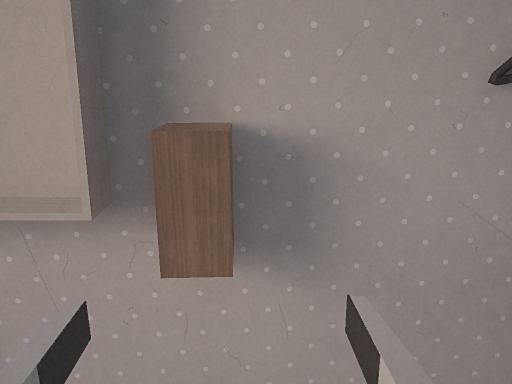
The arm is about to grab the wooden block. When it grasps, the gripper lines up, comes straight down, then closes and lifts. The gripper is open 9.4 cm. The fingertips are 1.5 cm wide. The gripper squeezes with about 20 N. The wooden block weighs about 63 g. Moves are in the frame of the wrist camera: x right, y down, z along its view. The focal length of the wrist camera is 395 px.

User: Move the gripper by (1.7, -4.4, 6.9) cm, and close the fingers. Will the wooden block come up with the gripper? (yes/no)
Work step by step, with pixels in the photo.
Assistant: Open fingertips: (174, 195) and (348, 192)
Their height above the table: 1.3 cm
Way in: a finger hits the wooden block at (165, 227).
Answer: no

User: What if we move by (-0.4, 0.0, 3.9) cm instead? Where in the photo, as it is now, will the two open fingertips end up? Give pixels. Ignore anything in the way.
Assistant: (115, 292) and (317, 287)
